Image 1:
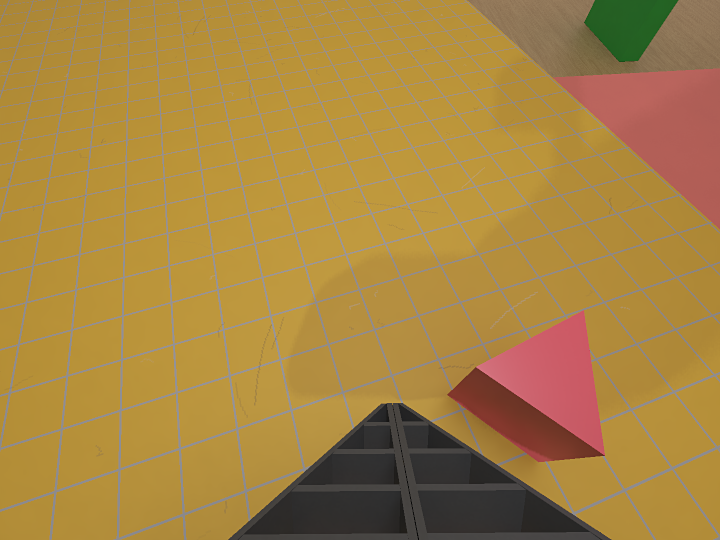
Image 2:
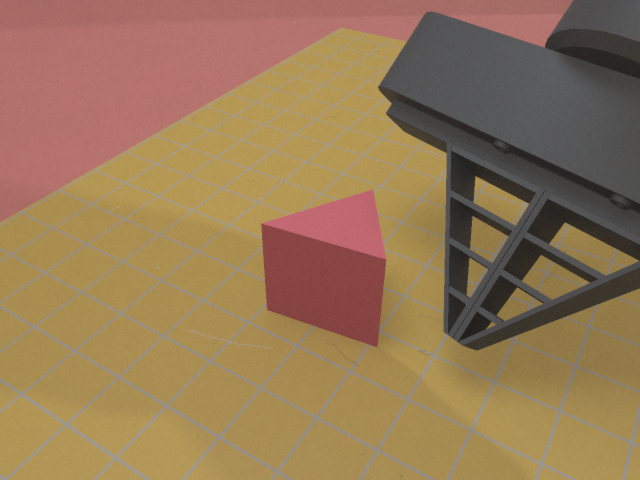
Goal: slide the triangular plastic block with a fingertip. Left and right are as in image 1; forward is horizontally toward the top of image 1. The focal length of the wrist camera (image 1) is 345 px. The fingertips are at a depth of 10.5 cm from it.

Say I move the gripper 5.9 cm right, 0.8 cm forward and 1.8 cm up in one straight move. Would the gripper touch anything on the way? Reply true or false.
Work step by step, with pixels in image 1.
Path of the gripper's tip: [391, 420] to [613, 379]
Height above the table: 1.4 cm to 3.2 cm
After 2.4 cm, a finger hits the triangular plastic block at [482, 388].
Answer: true

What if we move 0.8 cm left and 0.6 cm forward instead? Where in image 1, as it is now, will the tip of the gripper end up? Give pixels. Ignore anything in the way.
[366, 401]

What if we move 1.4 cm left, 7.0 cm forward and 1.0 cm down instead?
[349, 249]

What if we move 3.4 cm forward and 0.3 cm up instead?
[387, 315]

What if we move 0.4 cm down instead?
[390, 422]
